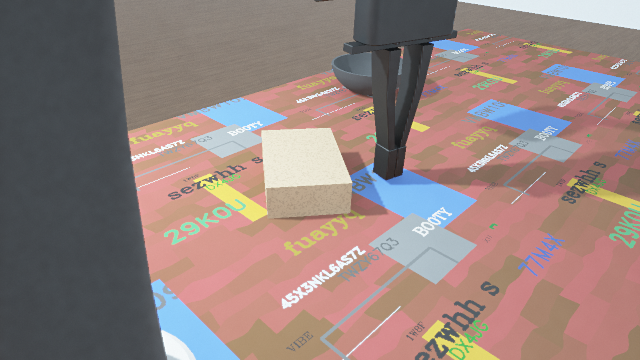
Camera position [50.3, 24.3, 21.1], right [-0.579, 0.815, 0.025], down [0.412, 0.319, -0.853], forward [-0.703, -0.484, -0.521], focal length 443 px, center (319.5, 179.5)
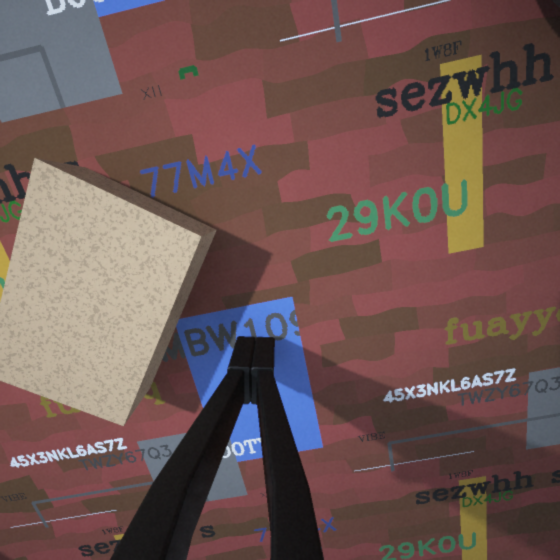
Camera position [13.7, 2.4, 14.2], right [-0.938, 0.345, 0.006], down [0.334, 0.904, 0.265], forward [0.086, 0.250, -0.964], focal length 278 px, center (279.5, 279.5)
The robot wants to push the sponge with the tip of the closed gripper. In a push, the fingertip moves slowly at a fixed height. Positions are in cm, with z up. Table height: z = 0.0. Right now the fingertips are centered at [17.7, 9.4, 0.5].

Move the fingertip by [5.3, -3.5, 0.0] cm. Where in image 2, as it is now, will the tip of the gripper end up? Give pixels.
[140, 327]

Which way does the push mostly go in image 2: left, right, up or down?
left

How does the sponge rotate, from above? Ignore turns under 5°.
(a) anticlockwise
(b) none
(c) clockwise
c

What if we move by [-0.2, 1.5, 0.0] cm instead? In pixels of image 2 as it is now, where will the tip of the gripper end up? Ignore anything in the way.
[268, 373]

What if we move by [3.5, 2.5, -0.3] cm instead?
[216, 403]

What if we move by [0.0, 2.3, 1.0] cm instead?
[269, 396]
